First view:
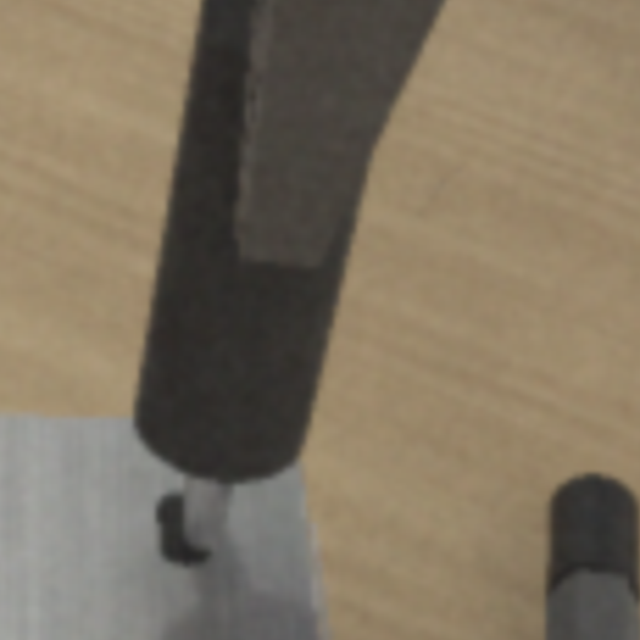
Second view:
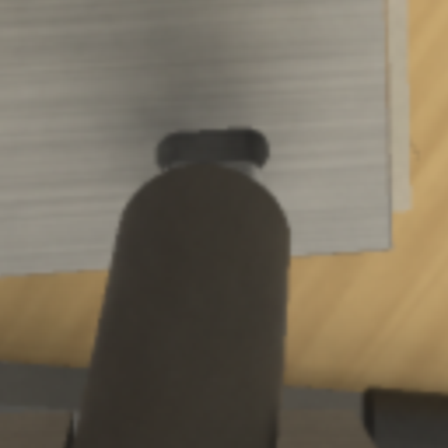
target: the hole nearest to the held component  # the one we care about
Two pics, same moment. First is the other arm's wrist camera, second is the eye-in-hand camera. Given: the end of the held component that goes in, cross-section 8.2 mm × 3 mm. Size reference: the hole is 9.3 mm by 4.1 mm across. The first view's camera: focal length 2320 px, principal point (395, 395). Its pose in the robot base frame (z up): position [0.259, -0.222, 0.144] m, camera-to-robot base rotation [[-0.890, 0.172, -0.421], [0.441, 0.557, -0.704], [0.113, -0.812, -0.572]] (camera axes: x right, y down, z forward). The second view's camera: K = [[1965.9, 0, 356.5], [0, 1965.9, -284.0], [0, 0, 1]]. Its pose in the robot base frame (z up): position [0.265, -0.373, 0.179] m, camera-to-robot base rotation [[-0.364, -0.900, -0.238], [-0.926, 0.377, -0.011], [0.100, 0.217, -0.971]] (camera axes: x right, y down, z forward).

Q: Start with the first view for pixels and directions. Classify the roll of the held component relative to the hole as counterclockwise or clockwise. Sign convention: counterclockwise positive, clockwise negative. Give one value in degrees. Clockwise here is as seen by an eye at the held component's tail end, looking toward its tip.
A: -1
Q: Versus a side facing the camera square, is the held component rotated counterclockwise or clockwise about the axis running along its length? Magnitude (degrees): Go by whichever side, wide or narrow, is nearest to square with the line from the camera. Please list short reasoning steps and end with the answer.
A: Across its tip, its midline runs from (183, 512) to (220, 515)
Square to the camera, that would run from (183, 510) to (220, 517)
So it's rolled about 9° counterclockwise
Answer: counterclockwise, 9 degrees
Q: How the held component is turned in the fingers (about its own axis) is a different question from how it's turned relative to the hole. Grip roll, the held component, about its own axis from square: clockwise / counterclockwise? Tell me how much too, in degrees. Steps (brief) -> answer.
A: Across its tip, its midline runs from (183, 512) to (220, 515)
Square in the fingers, that would run from (183, 512) to (220, 515)
So it's rolled about 0°
Answer: 0 degrees
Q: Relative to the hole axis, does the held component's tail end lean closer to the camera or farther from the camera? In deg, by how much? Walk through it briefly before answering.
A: Tip at (202, 514)
20 mm back along its center line: (241, 315)
If it were straight, that would be at (220, 298)
The difference has a component of 13.7 px closer to the camera
At about 7.57 px/mm, that's 13.7 / 7.57 = 1.8 mm
Its tail end leans asin(1.8 / 20) = 5° that way, so its tip points farther from the camera
Answer: closer, 5 degrees
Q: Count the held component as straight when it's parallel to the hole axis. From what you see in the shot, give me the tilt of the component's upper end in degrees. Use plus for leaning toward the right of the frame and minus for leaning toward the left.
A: 5°
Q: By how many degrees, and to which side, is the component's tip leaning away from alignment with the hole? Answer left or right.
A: 5 degrees, left
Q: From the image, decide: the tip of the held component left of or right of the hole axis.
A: right
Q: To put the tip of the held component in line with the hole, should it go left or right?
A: left
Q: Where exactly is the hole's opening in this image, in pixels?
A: (183, 528)
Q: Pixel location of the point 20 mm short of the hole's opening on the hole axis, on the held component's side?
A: (200, 314)
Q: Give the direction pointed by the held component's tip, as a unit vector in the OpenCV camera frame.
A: [-0.20, 0.75, 0.63]
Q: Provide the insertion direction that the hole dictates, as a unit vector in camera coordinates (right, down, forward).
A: [-0.11, 0.81, 0.57]
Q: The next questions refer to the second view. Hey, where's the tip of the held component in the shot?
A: (212, 176)
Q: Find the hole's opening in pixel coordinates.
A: (212, 153)
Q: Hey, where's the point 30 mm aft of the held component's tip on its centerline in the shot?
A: (182, 409)
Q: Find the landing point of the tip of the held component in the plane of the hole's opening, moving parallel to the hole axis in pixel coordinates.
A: (211, 168)
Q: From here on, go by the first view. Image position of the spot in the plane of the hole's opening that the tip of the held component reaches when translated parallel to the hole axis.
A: (200, 529)
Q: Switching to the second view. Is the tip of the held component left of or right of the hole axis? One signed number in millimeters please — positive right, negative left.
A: -0.1
